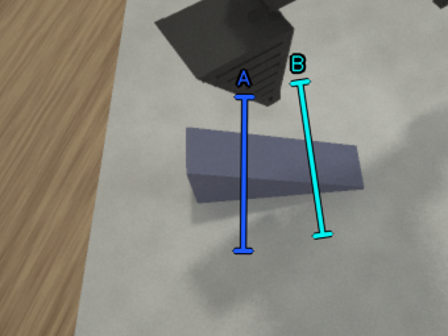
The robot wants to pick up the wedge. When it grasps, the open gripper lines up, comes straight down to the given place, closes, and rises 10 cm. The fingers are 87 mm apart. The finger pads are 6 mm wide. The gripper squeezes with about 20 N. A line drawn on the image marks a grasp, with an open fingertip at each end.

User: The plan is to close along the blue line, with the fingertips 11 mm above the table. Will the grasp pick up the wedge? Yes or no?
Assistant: Yes
